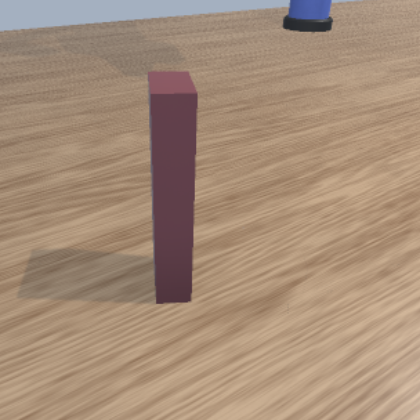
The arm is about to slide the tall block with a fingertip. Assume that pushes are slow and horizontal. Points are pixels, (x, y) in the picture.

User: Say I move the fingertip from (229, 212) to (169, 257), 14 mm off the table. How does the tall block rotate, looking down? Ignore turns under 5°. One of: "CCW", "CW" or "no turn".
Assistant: CCW
